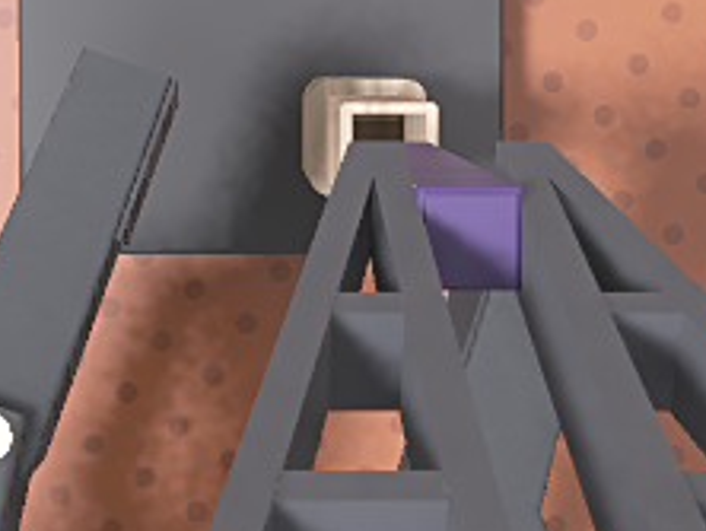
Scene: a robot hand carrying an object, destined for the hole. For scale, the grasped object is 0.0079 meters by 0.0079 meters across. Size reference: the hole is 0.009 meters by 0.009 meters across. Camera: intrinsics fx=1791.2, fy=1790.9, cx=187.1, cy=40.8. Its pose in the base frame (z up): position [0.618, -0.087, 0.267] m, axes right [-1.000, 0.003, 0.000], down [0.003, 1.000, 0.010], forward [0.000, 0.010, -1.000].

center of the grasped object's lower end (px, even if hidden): x=388, y=177
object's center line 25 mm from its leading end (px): x=418, y=199
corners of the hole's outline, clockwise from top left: x=351, y=113, x=426, y=113, x=426, y=188, x=351, y=188
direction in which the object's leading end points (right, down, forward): [0.00, -0.01, 1.00]
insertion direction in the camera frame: [0.00, -0.01, 1.00]
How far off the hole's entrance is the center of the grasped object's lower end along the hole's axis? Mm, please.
Can't tell exactly from nearly end-on: probably 18 to 40 mm. A look from the side would help.
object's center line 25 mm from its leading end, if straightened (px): x=418, y=199
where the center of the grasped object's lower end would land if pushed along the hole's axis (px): x=367, y=161
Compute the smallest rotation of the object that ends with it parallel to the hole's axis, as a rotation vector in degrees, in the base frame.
[0, 0, 0]
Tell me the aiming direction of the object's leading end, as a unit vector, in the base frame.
[0.00, 0.00, -1.00]
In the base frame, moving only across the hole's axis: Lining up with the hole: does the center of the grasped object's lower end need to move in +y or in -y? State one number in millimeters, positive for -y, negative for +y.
1.3
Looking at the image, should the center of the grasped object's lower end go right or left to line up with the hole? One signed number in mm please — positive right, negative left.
2.5
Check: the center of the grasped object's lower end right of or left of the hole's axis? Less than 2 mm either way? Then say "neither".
left
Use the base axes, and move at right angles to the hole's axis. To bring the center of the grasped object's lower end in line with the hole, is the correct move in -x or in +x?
-x
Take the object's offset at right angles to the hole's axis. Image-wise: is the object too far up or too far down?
Too far down
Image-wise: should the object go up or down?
Up
